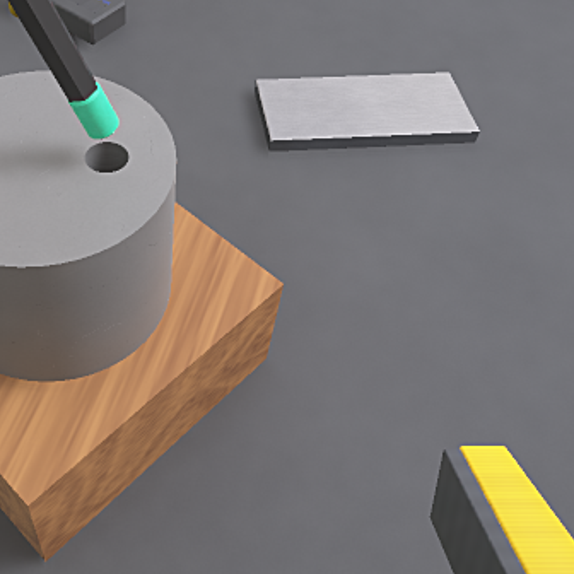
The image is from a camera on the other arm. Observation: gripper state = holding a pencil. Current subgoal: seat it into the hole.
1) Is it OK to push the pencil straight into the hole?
No. Swing the pencil's tail end 21.4° to the right, pivoting on its lower end. Then guide it straight in.

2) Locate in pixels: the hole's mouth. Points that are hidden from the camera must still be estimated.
(106, 157)

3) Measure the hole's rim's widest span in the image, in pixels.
44

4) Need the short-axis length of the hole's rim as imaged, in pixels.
31

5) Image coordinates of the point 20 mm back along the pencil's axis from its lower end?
(70, 69)

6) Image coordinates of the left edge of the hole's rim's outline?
(84, 158)

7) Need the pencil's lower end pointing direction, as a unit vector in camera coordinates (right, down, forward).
[0.35, 0.60, 0.71]

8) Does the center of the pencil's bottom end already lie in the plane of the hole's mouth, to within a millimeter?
No

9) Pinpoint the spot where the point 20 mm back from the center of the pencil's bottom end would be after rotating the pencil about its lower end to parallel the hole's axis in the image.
(101, 65)

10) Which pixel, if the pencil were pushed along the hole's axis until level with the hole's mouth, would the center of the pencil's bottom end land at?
(106, 156)

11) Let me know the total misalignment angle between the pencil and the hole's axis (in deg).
21.5
